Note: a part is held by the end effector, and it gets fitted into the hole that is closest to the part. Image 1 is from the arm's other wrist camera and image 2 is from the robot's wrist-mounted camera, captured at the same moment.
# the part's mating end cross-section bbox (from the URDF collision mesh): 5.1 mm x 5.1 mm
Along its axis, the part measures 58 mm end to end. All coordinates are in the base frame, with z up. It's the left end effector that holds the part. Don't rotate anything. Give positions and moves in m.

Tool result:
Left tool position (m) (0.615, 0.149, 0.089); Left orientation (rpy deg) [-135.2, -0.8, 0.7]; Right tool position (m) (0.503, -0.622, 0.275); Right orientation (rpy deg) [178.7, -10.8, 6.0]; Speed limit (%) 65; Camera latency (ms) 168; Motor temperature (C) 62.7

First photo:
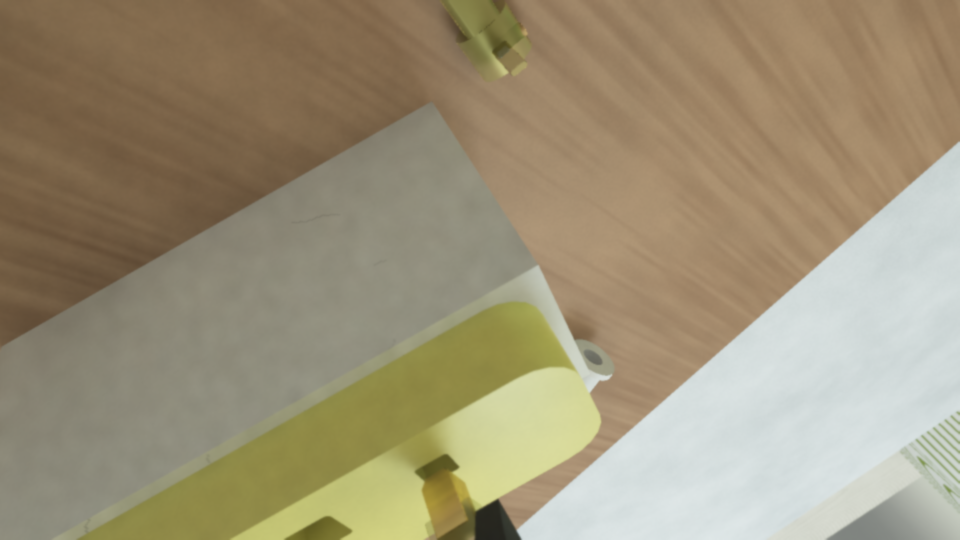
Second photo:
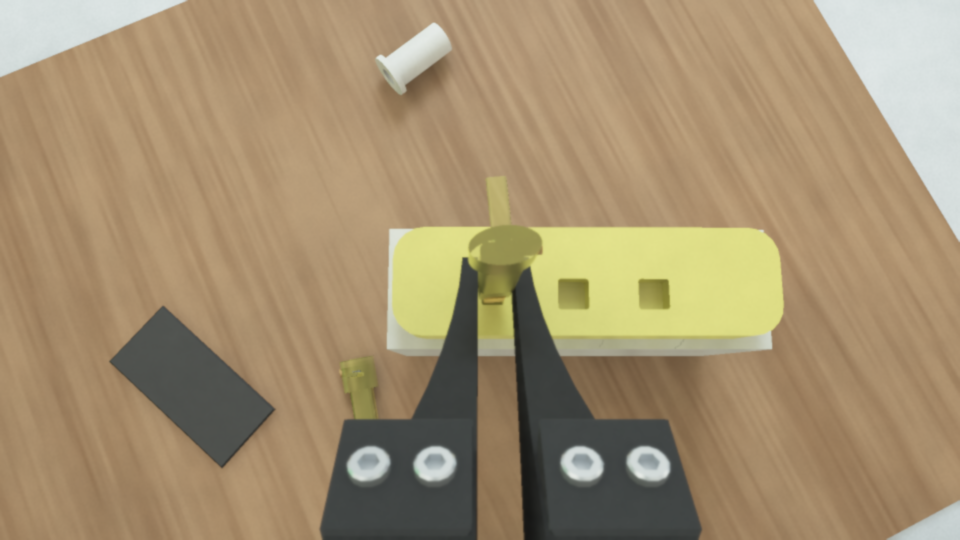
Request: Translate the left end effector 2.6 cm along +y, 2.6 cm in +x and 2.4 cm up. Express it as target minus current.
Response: (0.026, 0.026, 0.024)

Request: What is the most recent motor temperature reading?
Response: 62.7 C
